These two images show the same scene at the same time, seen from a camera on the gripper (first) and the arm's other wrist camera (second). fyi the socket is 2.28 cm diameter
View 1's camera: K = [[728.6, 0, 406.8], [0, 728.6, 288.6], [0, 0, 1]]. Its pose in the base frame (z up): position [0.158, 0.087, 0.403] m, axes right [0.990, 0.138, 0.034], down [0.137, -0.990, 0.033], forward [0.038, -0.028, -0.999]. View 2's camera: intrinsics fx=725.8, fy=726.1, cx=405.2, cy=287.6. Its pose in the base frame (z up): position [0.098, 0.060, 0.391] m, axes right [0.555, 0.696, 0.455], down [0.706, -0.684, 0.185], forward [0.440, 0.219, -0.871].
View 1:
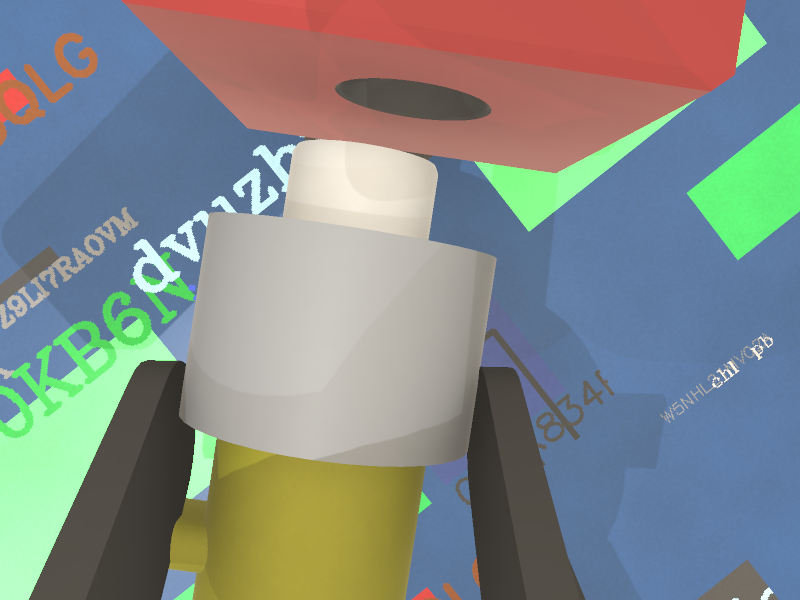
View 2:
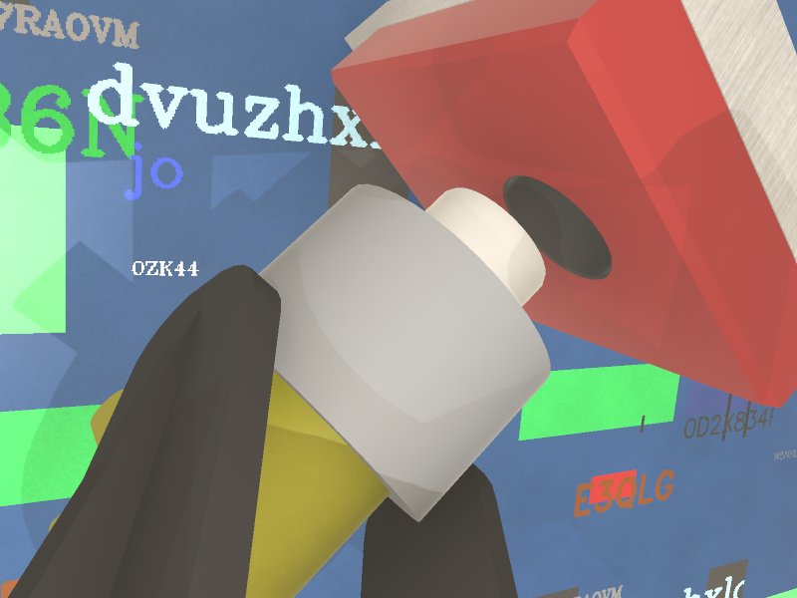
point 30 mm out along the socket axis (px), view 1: [385, 298]

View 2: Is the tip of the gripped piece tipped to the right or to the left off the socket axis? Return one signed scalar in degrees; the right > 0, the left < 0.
0
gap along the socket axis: 9.0 mm
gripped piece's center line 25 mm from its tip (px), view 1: [342, 317]

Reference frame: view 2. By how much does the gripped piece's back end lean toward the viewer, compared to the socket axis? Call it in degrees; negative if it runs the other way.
+2

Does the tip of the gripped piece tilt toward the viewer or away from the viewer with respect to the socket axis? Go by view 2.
away
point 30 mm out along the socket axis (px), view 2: [434, 352]
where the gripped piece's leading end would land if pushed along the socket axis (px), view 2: [530, 201]
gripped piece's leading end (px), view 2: [494, 237]
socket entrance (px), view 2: [555, 229]
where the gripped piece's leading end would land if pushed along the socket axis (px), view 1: [374, 99]
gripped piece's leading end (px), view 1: [366, 157]
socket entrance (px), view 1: [413, 101]

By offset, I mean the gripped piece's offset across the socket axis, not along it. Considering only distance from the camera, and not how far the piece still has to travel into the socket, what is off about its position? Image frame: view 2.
It is too close to the camera
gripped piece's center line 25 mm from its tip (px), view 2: [391, 341]
